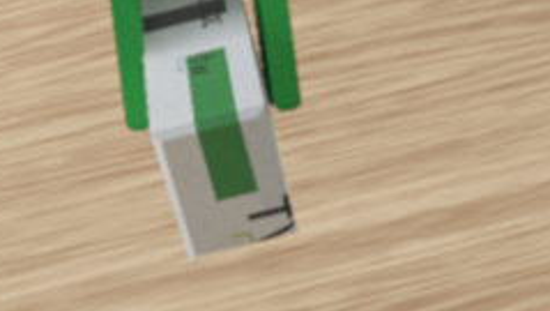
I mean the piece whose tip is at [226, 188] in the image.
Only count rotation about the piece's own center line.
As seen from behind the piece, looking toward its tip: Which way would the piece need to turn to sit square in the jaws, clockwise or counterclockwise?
counterclockwise
